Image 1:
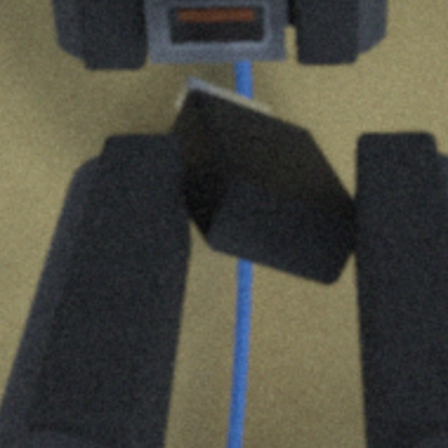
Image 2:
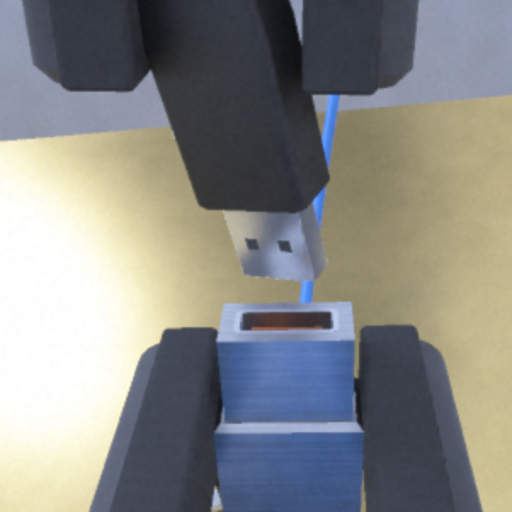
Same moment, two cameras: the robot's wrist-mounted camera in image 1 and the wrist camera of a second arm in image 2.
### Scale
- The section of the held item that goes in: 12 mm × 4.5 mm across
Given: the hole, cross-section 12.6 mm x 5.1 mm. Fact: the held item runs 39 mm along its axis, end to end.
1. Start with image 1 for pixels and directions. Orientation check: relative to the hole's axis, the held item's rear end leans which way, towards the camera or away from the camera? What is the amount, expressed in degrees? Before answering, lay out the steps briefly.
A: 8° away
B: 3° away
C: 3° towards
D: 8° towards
Tip at (222, 105)
30 mm back along its center line: (268, 200)
If it were straight, that would be at (214, 230)
The difference has a component of 30.3 px towards the camera
At about 7.6 px/mm, that's 30.3 / 7.6 = 4.0 mm
Its rear end leans asin(4.0 / 30) = 8° that way, so its tip points away from the camera
Final answer: D
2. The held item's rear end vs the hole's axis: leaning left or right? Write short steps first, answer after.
Tip at (222, 105)
30 mm back along its center line: (268, 200)
If it were straight, that would be at (214, 230)
The difference has a component of 51.5 px right
At about 9.04 px/mm, that's 51.5 / 9.04 = 5.7 mm
Its rear end leans asin(5.7 / 30) = 11° that way, so its tip points left
Final answer: Right
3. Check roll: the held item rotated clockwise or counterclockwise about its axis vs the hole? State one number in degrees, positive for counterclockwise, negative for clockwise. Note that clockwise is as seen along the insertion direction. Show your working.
Across its tip, its midline runs from (215, 120) to (228, 90)
Matched to the hole, that would run from (223, 121) to (221, 89)
So it's rolled about 27° clockwise
Final answer: -27
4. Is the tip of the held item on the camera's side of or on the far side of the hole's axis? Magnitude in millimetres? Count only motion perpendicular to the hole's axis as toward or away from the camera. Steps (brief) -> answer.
Image 1: tip at (222, 105), hole at (216, 24)
Image 2: tip at (285, 270), hole at (286, 321)
Let g be the gap along the axis, d the offset away from image 1's camera, and s the offset to the right in image 1
s ≈ 1.6 mm
In image 1 it looks 10.3 mm out along the axis: 0.39 g + 0.92 d - 0.01 s = 10.3
In image 2 it looks 7.2 mm out along the axis: 0.87 g + 0.48 d + 0.08 s = 7.2
Solving: g = 2.5 mm, d = 10.1 mm
Final answer: Far side, 10.1 mm
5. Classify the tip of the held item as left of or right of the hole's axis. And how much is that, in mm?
Right, 1.6 mm
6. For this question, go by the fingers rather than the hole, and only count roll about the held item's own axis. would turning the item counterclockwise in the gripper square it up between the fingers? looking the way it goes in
yes
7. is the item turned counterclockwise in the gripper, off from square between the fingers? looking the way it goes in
no
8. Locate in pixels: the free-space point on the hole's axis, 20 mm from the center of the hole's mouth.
(210, 95)
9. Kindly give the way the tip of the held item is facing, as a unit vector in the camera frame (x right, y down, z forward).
[-0.21, -0.49, 0.84]
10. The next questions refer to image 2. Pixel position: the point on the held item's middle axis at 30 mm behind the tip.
(225, 57)
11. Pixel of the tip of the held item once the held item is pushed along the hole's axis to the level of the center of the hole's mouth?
(286, 286)
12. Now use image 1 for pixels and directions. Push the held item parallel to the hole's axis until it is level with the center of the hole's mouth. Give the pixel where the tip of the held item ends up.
(222, 97)
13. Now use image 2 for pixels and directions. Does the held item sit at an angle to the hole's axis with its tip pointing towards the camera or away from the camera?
Away
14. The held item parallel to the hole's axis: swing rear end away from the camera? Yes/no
Yes
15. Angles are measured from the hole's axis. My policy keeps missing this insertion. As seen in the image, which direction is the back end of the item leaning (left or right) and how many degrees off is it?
Left, 12 degrees
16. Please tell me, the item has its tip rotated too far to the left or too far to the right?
Too far to the right.
